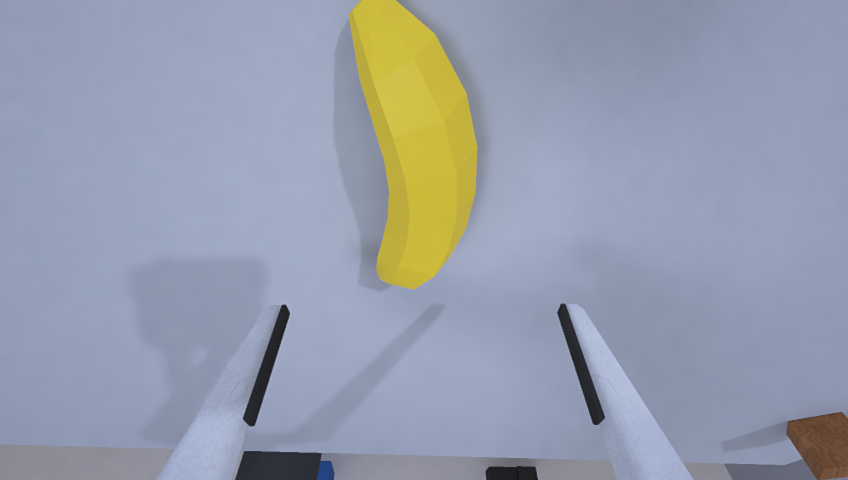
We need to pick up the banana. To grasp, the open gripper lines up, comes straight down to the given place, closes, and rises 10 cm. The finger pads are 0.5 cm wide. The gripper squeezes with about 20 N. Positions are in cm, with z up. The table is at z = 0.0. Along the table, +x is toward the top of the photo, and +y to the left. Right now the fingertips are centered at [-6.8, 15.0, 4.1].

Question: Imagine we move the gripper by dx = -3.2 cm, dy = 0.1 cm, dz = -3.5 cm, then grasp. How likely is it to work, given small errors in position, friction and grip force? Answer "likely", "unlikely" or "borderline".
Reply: unlikely

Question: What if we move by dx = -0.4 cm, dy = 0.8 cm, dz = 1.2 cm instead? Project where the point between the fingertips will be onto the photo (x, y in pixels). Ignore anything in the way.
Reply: [397, 350]

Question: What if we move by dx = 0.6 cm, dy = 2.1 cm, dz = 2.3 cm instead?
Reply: [339, 373]
